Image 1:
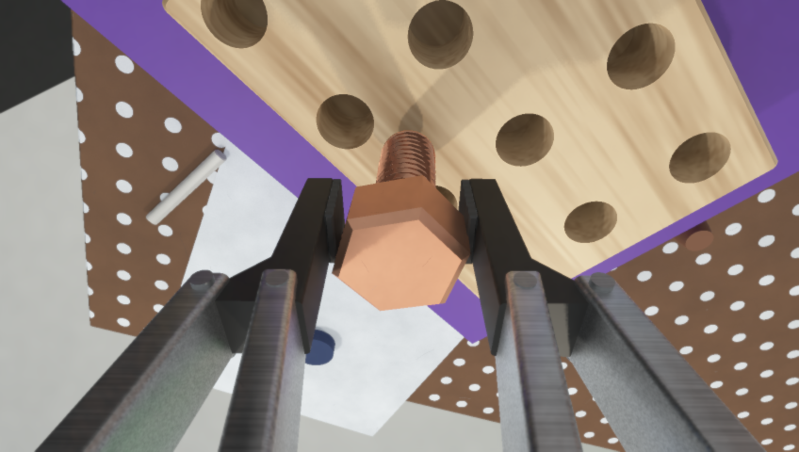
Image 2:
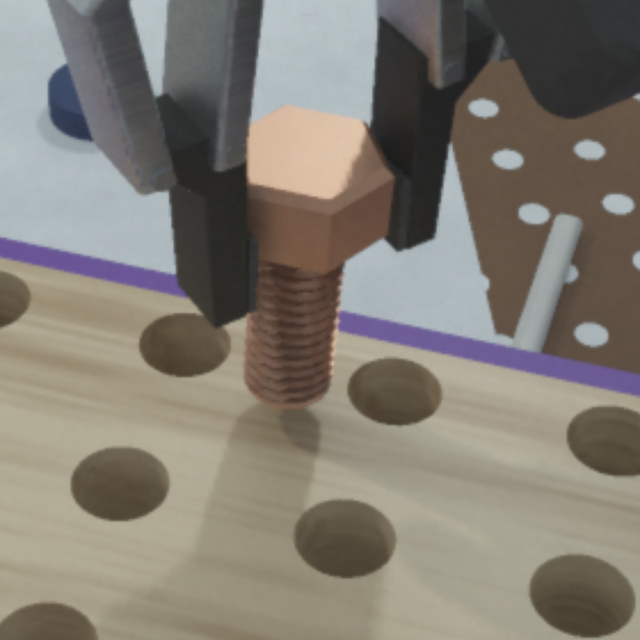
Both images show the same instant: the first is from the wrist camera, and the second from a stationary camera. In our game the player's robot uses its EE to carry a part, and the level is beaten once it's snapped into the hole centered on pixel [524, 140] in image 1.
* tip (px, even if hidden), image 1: (408, 154)
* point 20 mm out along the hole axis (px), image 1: (537, 166)
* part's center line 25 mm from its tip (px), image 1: (405, 189)
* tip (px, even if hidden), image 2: (287, 380)
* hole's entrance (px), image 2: (120, 483)
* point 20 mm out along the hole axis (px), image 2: (117, 418)
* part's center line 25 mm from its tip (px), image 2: (294, 295)
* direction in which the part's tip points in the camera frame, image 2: [-0.03, 0.75, 0.67]
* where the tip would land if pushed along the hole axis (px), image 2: (285, 404)
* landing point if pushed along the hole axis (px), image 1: (408, 145)
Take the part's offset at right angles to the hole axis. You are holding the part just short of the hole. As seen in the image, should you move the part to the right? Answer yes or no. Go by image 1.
Yes
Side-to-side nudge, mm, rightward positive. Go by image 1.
42.0 mm
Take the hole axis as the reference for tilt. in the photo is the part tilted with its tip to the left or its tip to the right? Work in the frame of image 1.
right
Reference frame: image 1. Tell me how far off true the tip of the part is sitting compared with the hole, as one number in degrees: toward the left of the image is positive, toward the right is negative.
-2°
